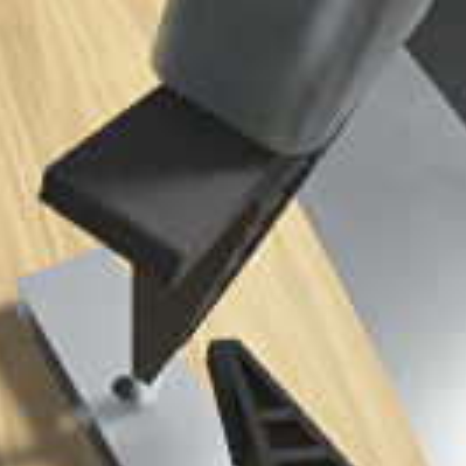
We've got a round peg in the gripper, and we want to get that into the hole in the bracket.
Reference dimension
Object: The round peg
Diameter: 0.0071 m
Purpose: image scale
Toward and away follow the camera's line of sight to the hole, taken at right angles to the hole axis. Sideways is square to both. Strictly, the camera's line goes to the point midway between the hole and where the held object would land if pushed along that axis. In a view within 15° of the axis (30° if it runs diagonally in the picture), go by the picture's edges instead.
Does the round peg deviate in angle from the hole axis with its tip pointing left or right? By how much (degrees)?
Unclear from this view: somewhere between 34.0° left and 18.0° right. I'd look again from closer, or from another side.

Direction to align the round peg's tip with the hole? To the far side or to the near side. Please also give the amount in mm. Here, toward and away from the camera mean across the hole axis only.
1 mm to the far side

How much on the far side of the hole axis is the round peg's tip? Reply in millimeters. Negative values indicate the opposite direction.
-1

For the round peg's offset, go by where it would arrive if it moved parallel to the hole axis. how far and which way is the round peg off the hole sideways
5 mm right

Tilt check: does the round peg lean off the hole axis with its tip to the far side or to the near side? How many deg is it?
Unclear from this view: somewhere between 7.0° to the near side and 52.0° to the far side. I'd look again from closer, or from another side.

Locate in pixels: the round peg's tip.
(144, 392)

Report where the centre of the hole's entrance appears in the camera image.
(125, 387)

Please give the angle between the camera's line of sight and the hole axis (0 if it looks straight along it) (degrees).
28.9

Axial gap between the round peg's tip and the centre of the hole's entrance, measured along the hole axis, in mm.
2 mm

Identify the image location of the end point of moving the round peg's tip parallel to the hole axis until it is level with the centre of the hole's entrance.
(142, 395)
